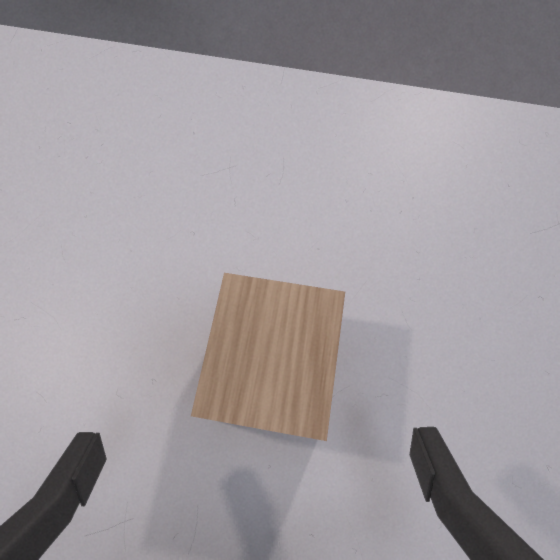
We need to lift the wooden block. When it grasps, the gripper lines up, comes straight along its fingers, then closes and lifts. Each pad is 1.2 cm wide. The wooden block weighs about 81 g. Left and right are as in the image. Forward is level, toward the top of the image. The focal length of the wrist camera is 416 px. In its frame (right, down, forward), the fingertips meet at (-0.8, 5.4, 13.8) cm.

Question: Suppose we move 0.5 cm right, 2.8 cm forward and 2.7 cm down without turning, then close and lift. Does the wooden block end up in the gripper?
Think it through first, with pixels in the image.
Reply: Open fingertips: (151, 370) and (396, 366)
Their height above the table: 3.3 cm
Way in: clear.
The fingers overlap it by 2.3 cm from their tips.
Width at the pads: 5.4 cm
Once gripped, the pads press on it about 10° from head-on.
Weight: about 81 g
Center of mass: (273, 360)
The pads can hold that.
Answer: Yes.

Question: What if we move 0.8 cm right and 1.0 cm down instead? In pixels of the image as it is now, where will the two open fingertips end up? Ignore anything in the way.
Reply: (137, 444) and (425, 440)
